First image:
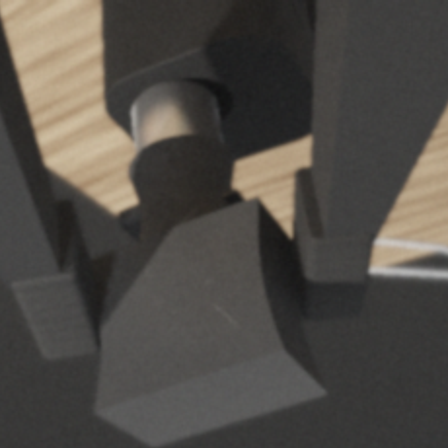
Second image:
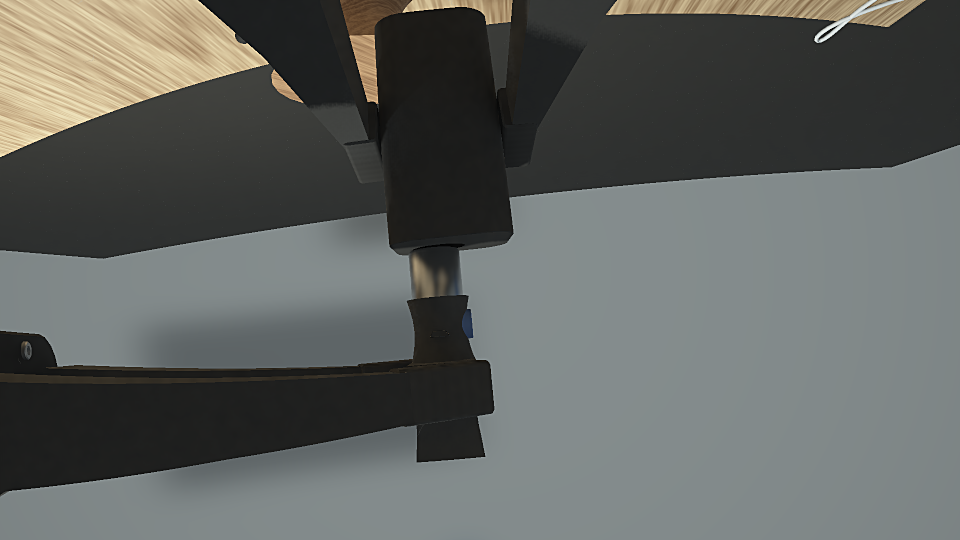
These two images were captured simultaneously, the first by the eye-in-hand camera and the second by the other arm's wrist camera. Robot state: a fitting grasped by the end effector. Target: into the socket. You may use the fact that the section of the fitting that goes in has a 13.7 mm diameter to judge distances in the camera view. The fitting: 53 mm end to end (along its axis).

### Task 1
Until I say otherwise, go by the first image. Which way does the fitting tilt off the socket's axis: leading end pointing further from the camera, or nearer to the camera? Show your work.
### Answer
Leading end at (173, 107)
50 mm back along its center line: (210, 383)
If it were straight, that would be at (199, 389)
The difference has a component of 5.0 px nearer to the camera
At about 2.85 px/mm, that's 5.0 / 2.85 = 1.8 mm
Its tail end leans asin(1.8 / 50) = 2° that way, so its leading end points further from the camera
Answer: further
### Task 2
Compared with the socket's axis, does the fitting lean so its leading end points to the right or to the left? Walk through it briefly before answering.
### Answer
Leading end at (173, 107)
50 mm back along its center line: (210, 383)
If it were straight, that would be at (199, 389)
The difference has a component of 11.4 px to the right
At about 7.28 px/mm, that's 11.4 / 7.28 = 1.6 mm
Its tail end leans asin(1.6 / 50) = 2° that way, so its leading end points to the left
Answer: left
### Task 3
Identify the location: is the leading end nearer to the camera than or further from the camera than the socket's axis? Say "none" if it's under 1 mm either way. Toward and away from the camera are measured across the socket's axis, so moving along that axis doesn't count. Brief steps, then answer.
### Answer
The first image: leading end at (173, 107), socket at (190, 105)
The second image: leading end at (433, 250), socket at (438, 247)
Let g be the gap along the axis, d the offset away from the first image's camera, and s the offset to the right in the first image
s ≈ -2.6 mm
In the first image it looks 0.0 mm out along the axis: 0.78 g + 0.63 d + 0.01 s = 0.0
In the second image it looks -1.5 mm across the axis (right is positive): 0.93 d + 0.37 s = -1.5
Solving: g = 0.5 mm, d = -0.6 mm
Answer: none
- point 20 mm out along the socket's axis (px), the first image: (200, 206)
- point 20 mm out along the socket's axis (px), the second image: (446, 323)
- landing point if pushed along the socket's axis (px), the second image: (433, 249)
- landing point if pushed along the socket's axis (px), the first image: (173, 104)
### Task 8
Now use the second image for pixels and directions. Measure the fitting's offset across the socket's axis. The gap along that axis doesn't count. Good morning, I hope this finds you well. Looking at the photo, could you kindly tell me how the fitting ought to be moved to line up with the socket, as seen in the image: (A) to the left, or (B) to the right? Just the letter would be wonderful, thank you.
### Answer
B
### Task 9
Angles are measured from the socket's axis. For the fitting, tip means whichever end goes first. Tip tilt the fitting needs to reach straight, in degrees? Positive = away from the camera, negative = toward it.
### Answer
-2°
